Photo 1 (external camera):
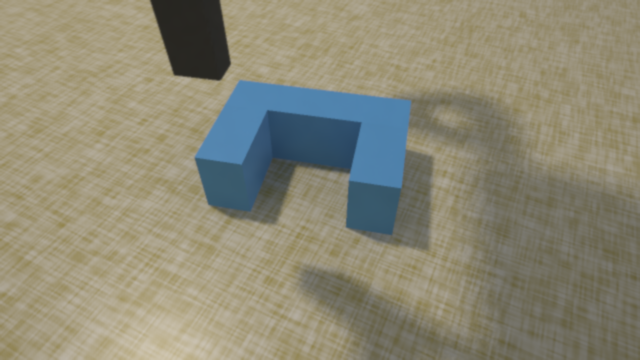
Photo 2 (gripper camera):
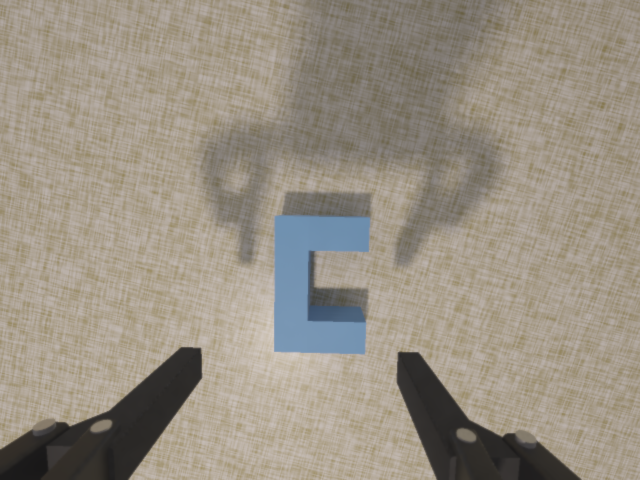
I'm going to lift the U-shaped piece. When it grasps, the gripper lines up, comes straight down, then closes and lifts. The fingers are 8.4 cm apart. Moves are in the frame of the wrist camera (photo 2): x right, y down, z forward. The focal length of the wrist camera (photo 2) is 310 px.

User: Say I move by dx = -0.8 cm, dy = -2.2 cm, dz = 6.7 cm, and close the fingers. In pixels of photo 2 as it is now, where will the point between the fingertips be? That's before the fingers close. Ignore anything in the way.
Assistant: (293, 288)

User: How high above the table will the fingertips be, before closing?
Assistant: 1.0 cm

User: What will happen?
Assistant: It's held firmly, and lifts cleanly.

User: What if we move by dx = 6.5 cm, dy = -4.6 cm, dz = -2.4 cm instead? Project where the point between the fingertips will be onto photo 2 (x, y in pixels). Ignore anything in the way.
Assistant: (478, 262)

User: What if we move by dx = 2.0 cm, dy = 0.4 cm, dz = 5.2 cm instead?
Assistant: (338, 337)
